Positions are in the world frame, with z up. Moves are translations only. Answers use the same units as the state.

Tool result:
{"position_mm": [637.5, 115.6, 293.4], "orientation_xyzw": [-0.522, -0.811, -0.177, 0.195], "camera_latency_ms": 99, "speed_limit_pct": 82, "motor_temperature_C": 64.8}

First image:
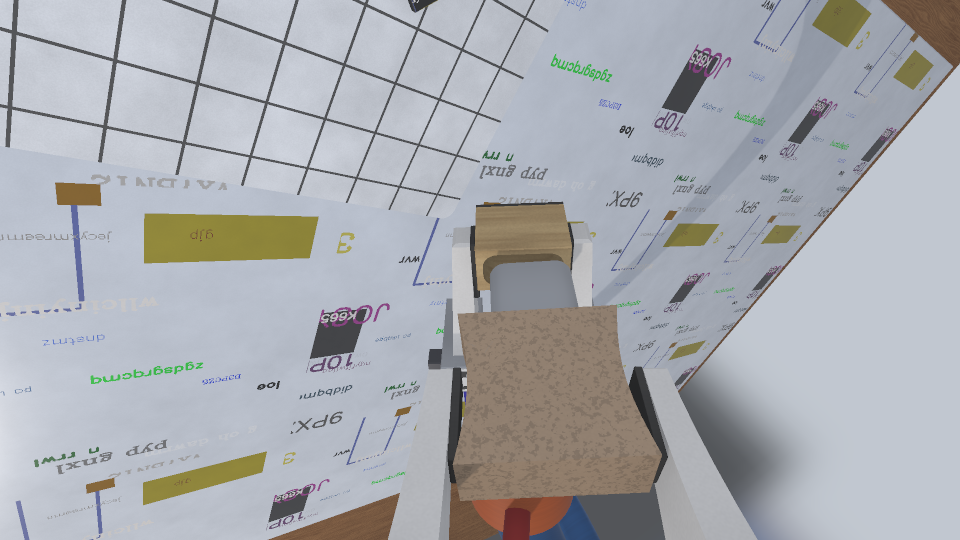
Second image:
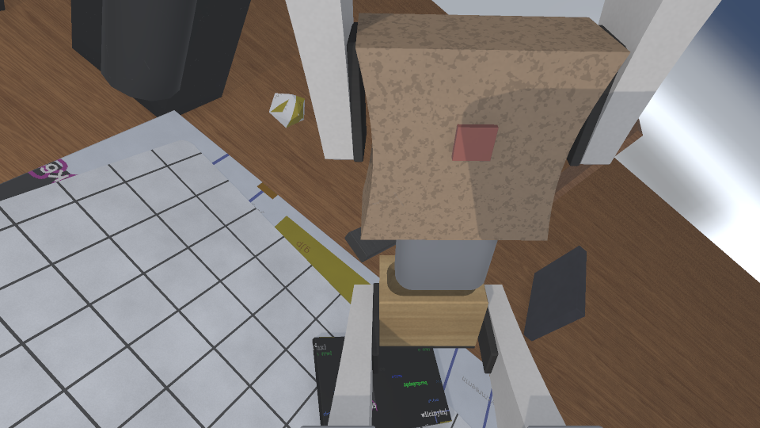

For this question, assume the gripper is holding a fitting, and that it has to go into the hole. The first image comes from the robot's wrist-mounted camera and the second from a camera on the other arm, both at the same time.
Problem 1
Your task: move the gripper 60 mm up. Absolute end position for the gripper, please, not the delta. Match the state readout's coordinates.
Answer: [637.5, 115.6, 353.4]
